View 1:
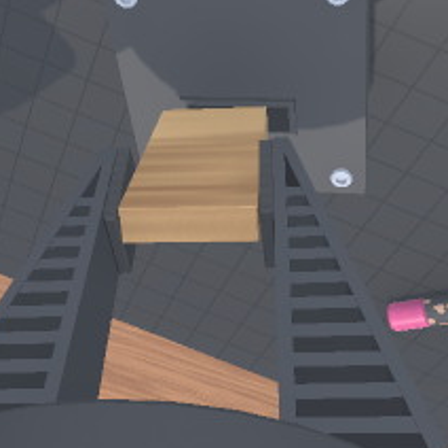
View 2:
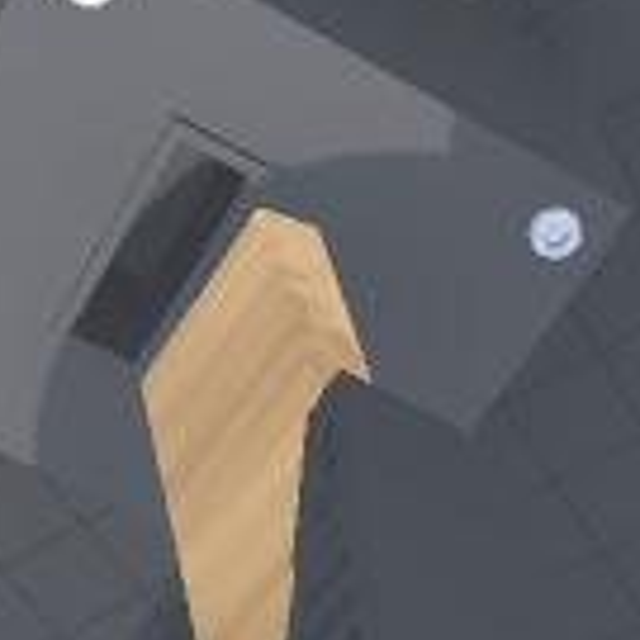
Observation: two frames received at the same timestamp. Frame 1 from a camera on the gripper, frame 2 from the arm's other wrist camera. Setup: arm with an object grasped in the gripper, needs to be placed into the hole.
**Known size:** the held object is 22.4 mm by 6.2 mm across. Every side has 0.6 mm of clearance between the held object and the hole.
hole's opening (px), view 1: [237, 119]
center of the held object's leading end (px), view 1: [215, 121]
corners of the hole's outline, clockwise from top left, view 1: [186, 105], [288, 107], [289, 132], [190, 130]
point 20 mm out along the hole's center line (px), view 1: [223, 178]
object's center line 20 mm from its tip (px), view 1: [205, 159]
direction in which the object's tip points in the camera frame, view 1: [0.12, -0.33, 0.94]
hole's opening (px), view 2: [156, 256]
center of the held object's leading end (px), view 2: [226, 305]
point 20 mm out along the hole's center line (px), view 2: [140, 358]
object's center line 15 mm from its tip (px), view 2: [258, 420]
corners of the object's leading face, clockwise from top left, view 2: [258, 206], [317, 226], [197, 396], [140, 380]
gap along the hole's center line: 9.0 mm
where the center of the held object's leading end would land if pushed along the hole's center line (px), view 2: [229, 262]
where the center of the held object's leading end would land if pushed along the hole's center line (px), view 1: [222, 96]

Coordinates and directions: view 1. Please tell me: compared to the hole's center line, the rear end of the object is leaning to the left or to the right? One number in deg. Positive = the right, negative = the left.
1

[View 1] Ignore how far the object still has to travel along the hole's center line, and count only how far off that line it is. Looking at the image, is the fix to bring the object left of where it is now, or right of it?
The fix is to bring it right.

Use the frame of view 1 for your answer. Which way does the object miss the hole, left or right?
left

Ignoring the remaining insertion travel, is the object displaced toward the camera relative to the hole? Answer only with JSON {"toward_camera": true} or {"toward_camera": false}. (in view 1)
{"toward_camera": true}

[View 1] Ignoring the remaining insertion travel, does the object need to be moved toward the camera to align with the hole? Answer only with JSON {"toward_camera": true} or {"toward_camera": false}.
{"toward_camera": false}

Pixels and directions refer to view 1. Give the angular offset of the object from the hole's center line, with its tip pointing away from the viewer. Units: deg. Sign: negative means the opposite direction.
19

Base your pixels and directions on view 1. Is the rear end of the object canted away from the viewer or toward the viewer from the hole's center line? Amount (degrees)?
19° toward
